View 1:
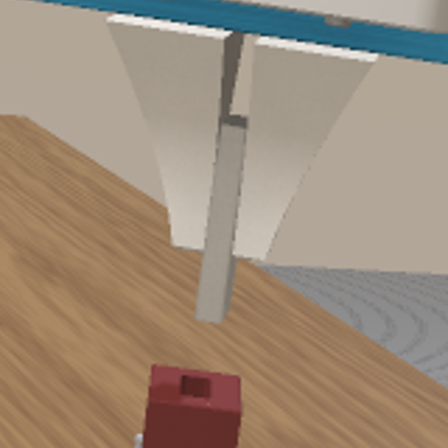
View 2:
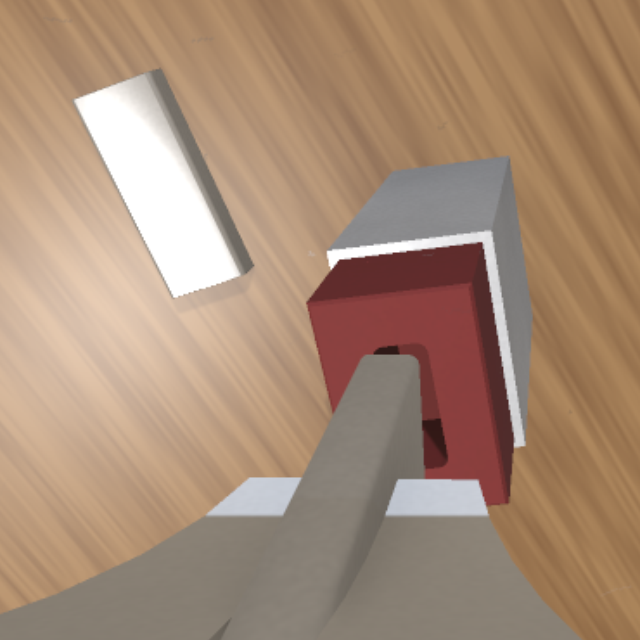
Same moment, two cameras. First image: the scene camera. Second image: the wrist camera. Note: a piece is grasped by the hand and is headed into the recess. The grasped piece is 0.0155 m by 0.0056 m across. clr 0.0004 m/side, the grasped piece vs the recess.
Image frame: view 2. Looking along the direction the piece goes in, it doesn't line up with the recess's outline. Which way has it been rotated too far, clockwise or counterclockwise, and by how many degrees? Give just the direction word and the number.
clockwise 8

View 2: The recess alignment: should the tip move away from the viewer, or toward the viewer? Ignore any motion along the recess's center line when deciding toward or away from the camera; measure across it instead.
Away

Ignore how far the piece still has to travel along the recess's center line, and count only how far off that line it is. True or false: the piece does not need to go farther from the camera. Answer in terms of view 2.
False

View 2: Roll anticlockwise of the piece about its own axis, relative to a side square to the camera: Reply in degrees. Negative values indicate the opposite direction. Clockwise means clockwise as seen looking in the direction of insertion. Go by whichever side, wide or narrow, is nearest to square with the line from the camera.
20
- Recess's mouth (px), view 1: (195, 386)
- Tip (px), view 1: (212, 314)
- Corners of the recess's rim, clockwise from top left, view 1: (180, 374), (211, 378), (211, 399), (180, 395)
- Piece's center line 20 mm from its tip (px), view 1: (225, 214)
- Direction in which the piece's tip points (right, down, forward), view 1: [-0.13, 0.90, 0.43]
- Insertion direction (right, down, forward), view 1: [-0.13, 0.90, 0.43]
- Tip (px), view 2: (393, 426)
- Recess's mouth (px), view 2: (411, 408)
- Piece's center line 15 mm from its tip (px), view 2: (361, 518)
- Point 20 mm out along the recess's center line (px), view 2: (377, 511)
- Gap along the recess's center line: 14 mm
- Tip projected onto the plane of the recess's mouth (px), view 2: (415, 365)
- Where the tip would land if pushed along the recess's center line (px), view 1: (203, 381)

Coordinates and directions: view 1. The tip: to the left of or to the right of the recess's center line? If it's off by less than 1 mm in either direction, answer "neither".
Right
